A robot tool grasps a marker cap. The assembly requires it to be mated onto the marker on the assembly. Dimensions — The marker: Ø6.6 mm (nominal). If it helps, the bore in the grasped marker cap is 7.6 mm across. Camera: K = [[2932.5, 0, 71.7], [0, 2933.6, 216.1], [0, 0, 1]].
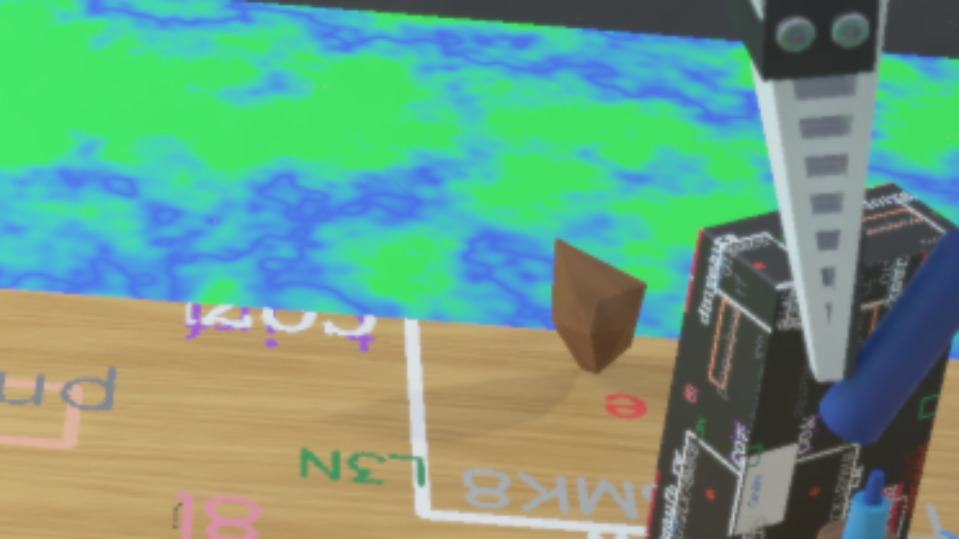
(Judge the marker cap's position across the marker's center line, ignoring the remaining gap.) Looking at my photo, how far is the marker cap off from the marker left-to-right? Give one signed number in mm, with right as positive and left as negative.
-6.4 mm

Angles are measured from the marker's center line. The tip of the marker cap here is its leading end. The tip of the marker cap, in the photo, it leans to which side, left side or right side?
left

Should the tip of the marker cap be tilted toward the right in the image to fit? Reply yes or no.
yes

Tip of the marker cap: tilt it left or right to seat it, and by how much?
Right by 19°

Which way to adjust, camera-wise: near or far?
Near.

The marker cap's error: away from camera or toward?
Away from the camera.

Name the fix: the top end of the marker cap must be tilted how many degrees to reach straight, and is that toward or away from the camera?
5 degrees away from the camera
